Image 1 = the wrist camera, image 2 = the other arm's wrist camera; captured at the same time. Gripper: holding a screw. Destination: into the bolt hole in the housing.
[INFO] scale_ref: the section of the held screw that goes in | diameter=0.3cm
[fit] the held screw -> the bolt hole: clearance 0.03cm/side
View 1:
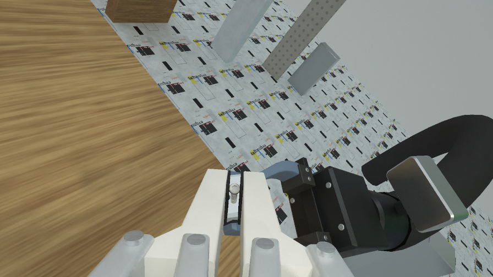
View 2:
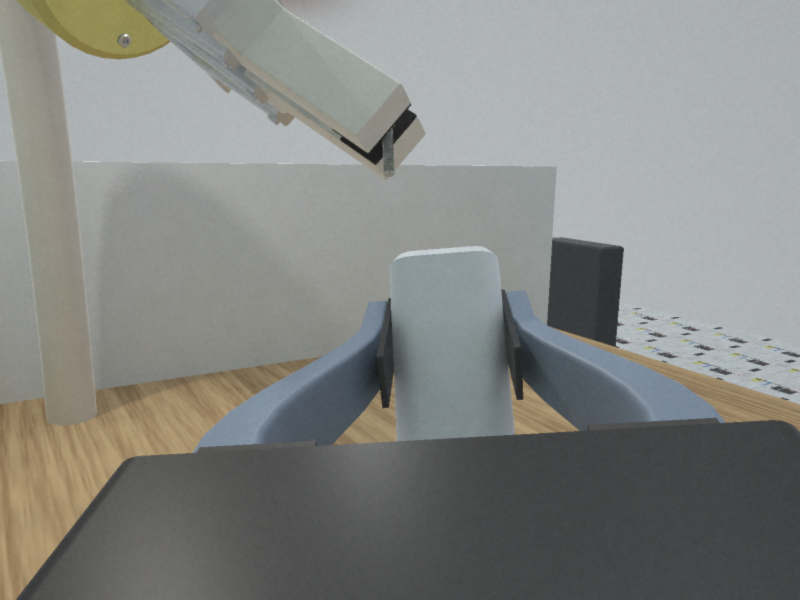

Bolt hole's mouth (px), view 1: (227, 197)
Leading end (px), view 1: (233, 200)
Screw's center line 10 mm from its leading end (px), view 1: (234, 193)
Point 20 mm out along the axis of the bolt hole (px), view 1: (227, 184)
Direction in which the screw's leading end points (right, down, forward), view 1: [-0.06, 0.51, 0.86]
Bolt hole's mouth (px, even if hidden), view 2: (438, 269)
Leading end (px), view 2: (389, 174)
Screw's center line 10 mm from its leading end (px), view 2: (387, 141)
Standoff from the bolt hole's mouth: 27.2 mm
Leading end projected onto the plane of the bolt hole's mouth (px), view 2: (393, 270)
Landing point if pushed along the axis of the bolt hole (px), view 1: (232, 216)
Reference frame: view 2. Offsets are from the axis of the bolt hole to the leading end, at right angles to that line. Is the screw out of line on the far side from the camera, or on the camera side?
On the camera side, 1.1 mm.
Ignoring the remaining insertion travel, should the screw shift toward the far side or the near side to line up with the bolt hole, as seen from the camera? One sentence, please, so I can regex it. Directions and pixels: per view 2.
It should shift toward the far side.
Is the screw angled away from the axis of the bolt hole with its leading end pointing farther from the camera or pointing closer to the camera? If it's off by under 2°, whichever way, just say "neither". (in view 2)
neither
